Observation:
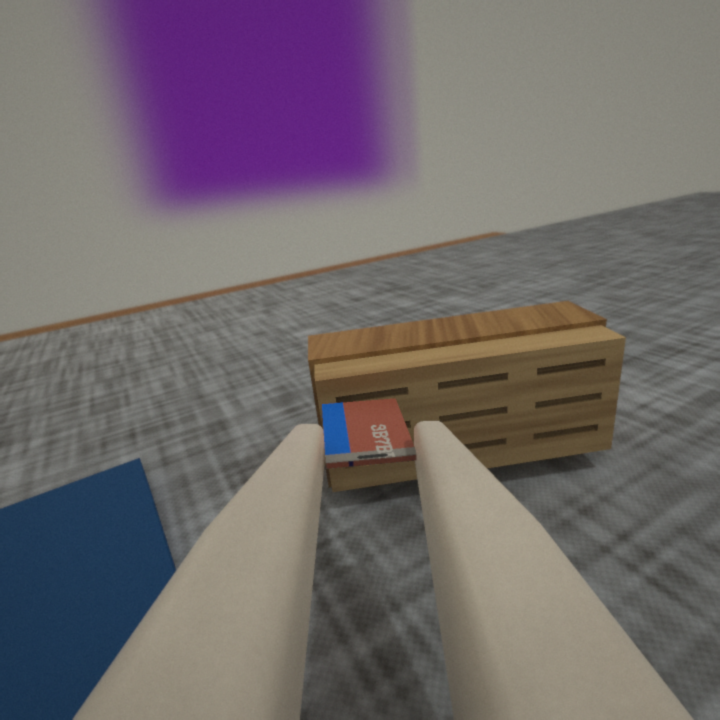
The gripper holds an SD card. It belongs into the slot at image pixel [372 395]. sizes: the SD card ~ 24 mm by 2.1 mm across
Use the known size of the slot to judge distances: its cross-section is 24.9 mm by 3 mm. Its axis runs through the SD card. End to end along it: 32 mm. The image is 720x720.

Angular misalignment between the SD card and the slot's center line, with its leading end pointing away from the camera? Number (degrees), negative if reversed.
0
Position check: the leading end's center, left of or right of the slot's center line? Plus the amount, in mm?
5.0 mm left
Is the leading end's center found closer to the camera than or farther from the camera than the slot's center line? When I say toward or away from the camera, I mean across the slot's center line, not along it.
Closer
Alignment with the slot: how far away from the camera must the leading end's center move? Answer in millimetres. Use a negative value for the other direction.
1.8
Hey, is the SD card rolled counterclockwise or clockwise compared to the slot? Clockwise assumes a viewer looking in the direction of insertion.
Clockwise
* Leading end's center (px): (358, 403)
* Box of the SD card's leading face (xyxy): [321, 398, 395, 409]
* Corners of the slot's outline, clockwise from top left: (335, 397), (408, 386), (408, 394), (336, 404)
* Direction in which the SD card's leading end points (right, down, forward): [-0.11, -0.38, 0.92]
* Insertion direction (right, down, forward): [-0.11, -0.38, 0.92]
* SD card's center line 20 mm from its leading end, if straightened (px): (366, 436)
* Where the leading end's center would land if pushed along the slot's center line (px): (357, 395)
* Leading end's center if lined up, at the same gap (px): (374, 404)
